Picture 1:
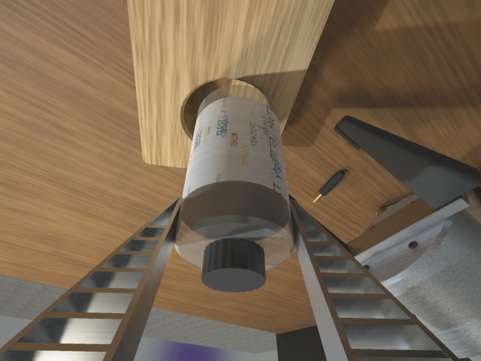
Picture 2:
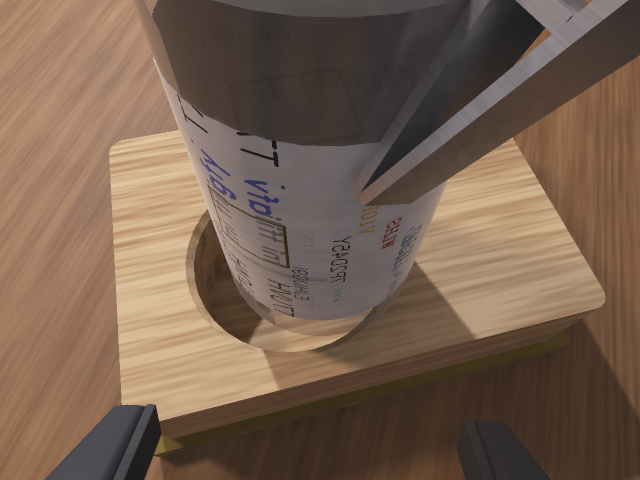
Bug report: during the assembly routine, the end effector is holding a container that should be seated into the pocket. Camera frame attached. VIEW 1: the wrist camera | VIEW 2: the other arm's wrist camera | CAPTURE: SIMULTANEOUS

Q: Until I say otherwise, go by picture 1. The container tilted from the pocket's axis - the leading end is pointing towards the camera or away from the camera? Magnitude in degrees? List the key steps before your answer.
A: If it were straight, the container would be seen about 37° from end-on
It's seen about 37° from end-on
Its rear end leans 37 - 37 = 0°
=> 0°
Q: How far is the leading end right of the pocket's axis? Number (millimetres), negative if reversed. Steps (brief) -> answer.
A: Leading end at [237, 119], pocket at [228, 121]
Gap along the axis ≈ 6.7 mm
Pushed straight in, it lands at [237, 112]
Its miss has a component of 9.8 px right
Scale that way ≈ 1.53 px/mm
Offset = 9.8 / 1.53 = 6.4 mm
=> 6.4
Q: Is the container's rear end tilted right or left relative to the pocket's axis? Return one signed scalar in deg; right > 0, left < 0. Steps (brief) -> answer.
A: Leading end at [237, 119]
50 mm back along its center line: [236, 179]
If it were straight, that would be at [238, 180]
The difference has a component of 2.0 px left
At about 1.95 px/mm, that's 2.0 / 1.95 = 1.0 mm
Its rear end leans asin(1.0 / 50) = 1° that way, so its leading end points right
=> -1
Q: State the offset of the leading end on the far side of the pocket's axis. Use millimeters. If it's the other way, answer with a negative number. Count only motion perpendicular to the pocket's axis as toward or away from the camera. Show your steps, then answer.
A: Picture 1: leading end at [237, 119], pocket at [228, 121]
Picture 2: leading end at [319, 253], pocket at [290, 254]
Let g be the gap along the axis, d the offset away from picture 1's camera, and s the offset to the right in picture 1
s ≈ 6.4 mm
In picture 1 it looks -1.4 mm out along the axis: 0.61 g + 0.79 d - 0.02 s = -1.4
In picture 2 it looks 8.4 mm across the axis (right is positive): -0.96 d + 0.29 s = 8.4
Solving: g = 6.7 mm, d = -6.8 mm
=> -6.8
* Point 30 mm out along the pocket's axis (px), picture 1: [227, 153]
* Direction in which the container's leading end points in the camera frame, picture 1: [0.01, -0.76, 0.65]
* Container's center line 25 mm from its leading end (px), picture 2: [320, 202]
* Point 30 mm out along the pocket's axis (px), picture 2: [284, 197]
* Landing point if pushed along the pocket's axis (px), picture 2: [319, 263]
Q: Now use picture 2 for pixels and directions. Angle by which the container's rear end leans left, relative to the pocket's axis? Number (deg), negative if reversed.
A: 0
